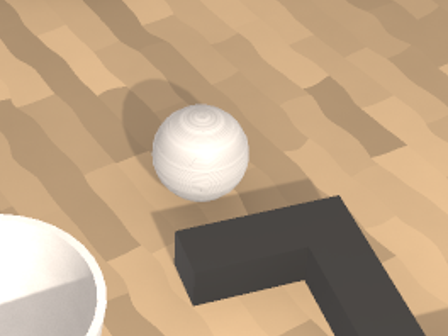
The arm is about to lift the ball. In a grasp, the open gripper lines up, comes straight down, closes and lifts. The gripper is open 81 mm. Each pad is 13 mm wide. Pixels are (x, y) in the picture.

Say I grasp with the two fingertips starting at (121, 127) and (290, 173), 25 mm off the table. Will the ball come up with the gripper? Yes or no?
Yes
